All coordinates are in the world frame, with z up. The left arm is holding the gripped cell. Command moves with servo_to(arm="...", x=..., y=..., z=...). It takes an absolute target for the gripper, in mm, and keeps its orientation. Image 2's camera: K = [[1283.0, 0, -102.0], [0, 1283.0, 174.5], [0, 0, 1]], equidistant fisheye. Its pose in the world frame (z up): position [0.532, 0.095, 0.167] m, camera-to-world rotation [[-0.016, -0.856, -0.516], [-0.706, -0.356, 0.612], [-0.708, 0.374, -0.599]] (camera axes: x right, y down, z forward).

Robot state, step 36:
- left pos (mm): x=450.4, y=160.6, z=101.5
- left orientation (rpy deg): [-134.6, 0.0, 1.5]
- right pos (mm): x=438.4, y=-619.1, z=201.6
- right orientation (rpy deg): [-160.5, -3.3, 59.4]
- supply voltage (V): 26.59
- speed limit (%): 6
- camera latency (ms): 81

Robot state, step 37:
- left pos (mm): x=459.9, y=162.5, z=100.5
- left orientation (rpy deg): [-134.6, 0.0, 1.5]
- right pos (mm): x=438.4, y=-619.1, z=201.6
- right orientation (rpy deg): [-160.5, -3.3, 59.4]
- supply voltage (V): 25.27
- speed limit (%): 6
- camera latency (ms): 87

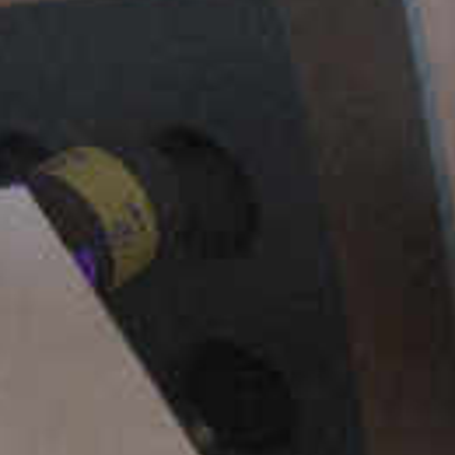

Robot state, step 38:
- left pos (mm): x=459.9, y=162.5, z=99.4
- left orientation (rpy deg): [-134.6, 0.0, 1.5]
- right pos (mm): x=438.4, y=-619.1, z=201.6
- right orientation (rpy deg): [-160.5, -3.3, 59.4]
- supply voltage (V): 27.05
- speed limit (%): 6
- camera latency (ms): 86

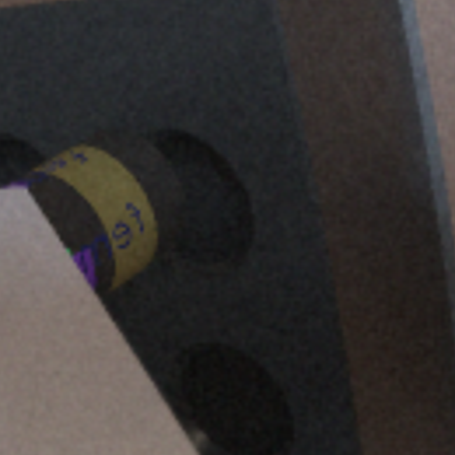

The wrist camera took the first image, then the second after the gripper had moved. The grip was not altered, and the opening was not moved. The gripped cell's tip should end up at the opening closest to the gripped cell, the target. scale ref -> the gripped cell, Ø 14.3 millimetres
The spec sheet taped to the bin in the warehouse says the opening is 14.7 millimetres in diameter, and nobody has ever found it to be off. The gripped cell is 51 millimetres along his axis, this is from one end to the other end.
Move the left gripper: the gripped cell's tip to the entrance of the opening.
servo_to(arm="left", x=457.3, y=159.1, z=95.0)
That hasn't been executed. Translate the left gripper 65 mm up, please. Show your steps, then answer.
Now at x=459.9, y=162.5, z=99.4
Move by x=0.0, y=0.0, z=65.0
x: 459.9 + 0.0 = 459.9
y: 162.5 + 0.0 = 162.5
z: 99.4 + 65.0 = 164.4
So: servo_to(arm="left", x=459.9, y=162.5, z=164.4)
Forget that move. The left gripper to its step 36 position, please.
servo_to(arm="left", x=450.4, y=160.6, z=101.5)
